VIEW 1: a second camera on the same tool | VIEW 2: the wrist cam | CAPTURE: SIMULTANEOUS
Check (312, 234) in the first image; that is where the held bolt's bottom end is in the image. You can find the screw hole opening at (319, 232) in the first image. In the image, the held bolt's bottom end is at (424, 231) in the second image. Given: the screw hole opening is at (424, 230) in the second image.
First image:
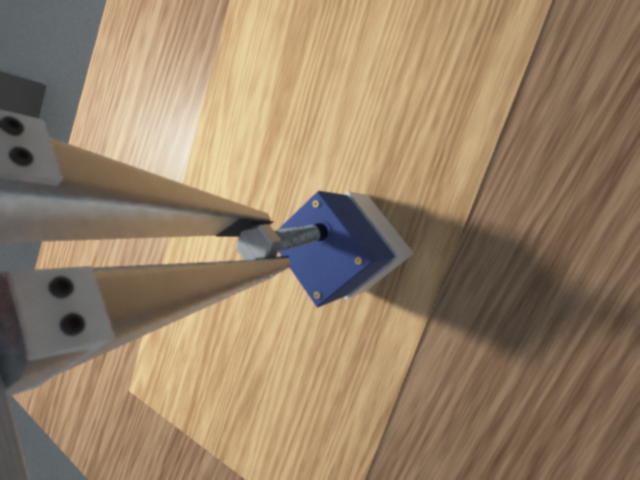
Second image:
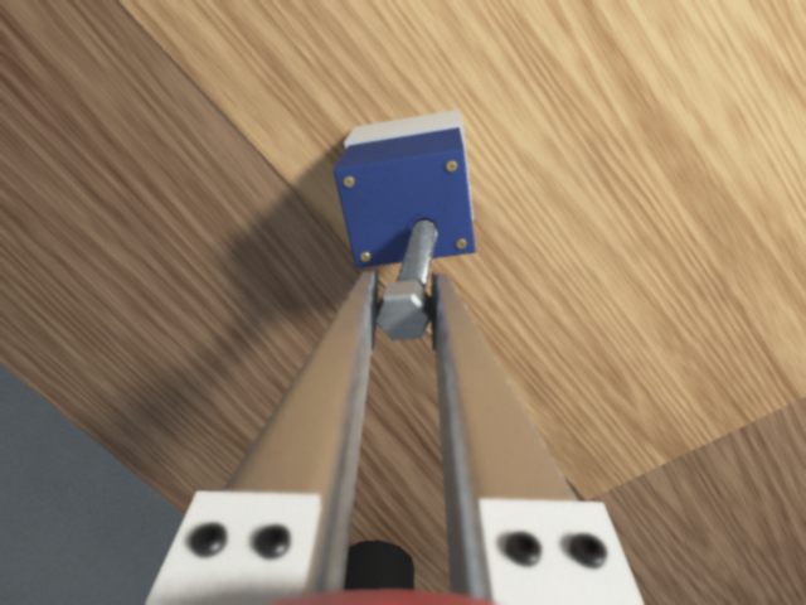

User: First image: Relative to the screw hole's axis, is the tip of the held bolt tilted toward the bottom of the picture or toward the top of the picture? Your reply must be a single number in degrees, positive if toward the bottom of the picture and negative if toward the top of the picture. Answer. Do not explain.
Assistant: -3

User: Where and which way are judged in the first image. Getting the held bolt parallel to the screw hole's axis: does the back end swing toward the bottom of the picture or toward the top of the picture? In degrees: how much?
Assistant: 3° up

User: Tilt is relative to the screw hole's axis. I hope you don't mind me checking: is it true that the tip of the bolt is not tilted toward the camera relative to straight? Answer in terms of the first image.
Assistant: Yes

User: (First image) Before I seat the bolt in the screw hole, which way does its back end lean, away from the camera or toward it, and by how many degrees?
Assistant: Toward the camera, by 5 degrees.

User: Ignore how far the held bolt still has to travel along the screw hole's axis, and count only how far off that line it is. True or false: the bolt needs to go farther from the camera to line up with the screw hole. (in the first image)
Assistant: False

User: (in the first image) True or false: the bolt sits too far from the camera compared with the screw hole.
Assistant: True
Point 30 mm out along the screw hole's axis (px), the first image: (293, 233)
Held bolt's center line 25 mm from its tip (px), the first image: (292, 237)
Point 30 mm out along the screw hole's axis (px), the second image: (423, 260)
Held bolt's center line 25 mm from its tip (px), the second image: (417, 259)
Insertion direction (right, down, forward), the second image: [0.06, -0.47, 0.88]
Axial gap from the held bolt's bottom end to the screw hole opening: 0.0062 m
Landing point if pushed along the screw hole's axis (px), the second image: (425, 225)
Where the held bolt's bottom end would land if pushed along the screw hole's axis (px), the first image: (317, 233)
